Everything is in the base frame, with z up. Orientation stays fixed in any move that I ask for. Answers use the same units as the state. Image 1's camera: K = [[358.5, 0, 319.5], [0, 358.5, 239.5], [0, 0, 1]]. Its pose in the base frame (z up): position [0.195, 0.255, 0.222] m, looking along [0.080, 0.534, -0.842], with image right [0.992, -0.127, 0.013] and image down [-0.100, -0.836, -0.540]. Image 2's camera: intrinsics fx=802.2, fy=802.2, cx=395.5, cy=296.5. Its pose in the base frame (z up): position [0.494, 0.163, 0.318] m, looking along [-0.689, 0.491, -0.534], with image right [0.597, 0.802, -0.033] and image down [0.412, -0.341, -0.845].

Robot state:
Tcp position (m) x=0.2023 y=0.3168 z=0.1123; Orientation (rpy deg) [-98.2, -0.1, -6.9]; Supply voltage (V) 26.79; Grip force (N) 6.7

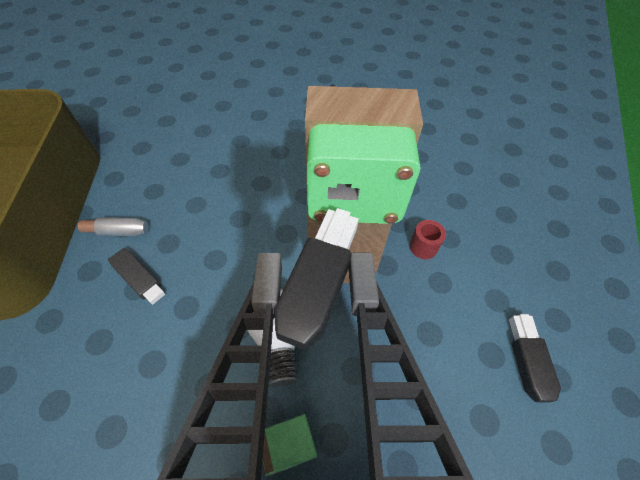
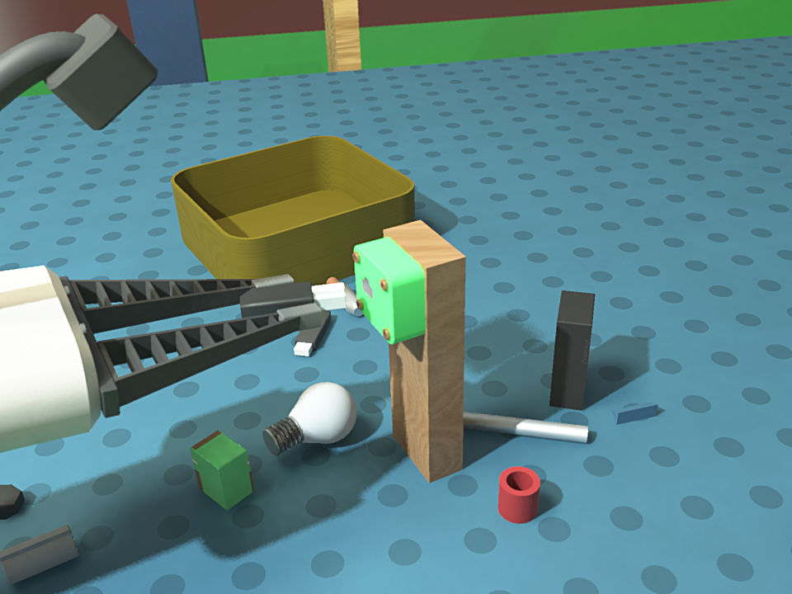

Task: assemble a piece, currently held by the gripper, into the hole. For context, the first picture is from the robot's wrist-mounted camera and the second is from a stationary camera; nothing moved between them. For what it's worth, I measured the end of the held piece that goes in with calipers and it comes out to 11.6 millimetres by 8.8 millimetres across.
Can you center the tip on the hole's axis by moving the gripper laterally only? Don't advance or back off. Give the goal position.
x=0.2024 y=0.3168 z=0.1124
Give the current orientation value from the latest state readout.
[-98.2, -0.1, -6.9]
